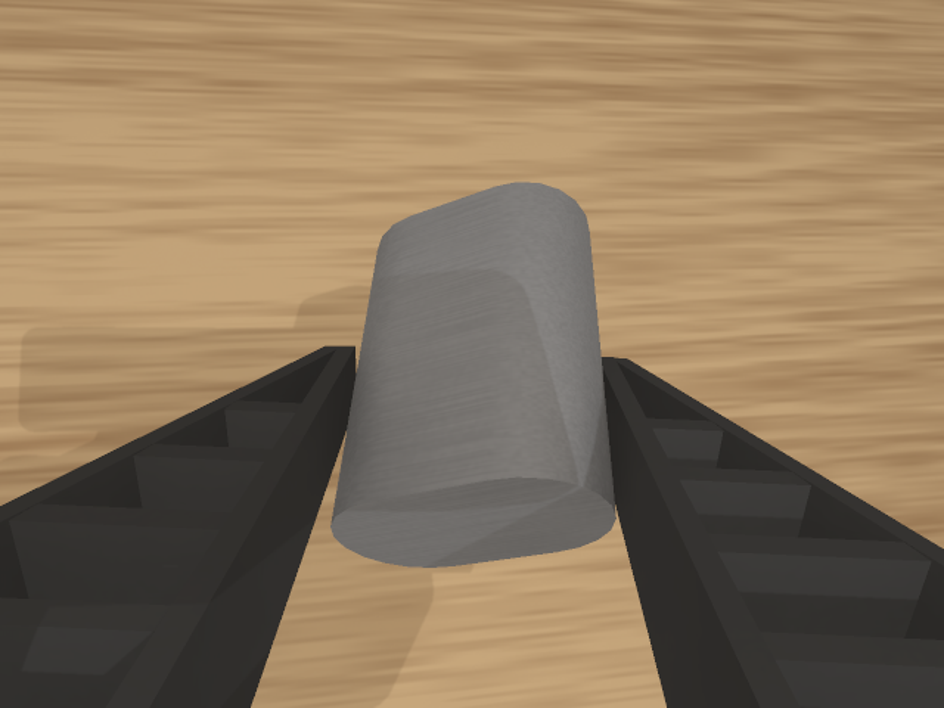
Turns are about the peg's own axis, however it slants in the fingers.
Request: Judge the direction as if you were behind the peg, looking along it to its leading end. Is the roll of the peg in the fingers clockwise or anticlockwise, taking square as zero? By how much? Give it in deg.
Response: Anticlockwise, 26.5 degrees
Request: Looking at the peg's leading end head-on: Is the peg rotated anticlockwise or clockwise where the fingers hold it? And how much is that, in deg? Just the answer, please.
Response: Clockwise, 26.5 degrees
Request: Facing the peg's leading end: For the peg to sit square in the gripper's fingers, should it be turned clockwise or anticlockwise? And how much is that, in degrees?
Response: Anticlockwise, 26.5 degrees
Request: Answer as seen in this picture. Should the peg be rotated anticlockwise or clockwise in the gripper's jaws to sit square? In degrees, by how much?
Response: Clockwise, 26.5 degrees
